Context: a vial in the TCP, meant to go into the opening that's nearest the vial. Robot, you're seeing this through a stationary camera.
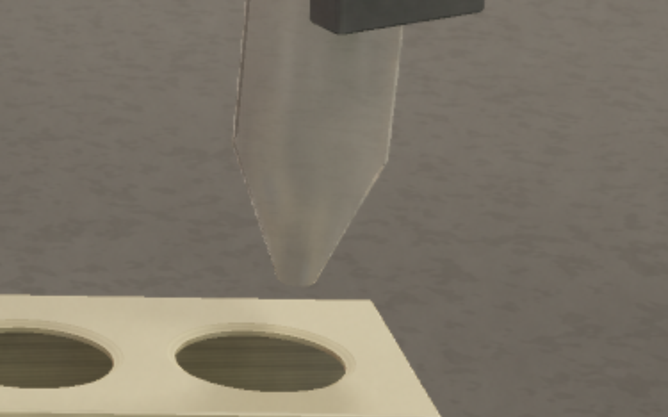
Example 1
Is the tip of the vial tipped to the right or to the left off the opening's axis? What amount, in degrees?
left, 1 deg

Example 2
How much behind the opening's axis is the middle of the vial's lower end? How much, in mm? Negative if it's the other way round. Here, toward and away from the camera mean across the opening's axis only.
10.4

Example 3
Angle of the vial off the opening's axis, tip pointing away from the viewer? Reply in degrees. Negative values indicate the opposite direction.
2

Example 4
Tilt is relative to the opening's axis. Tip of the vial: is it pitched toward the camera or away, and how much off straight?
Away, 2°
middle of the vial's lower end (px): (296, 279)
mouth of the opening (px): (260, 356)
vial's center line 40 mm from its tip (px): (320, 47)
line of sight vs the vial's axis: 69 deg
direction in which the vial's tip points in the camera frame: [-0.04, 0.94, 0.34]
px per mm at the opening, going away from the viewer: 2.2
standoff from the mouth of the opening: 10.1 mm
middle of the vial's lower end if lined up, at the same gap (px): (264, 298)
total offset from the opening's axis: 11.5 mm
